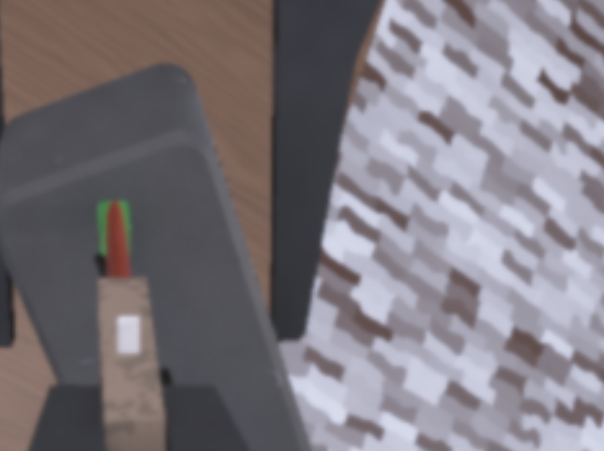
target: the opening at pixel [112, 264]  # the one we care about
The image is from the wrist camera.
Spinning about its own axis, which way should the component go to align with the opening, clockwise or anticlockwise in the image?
It should go anticlockwise.
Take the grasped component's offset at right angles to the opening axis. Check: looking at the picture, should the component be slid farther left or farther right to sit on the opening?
Farther left
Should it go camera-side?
No.
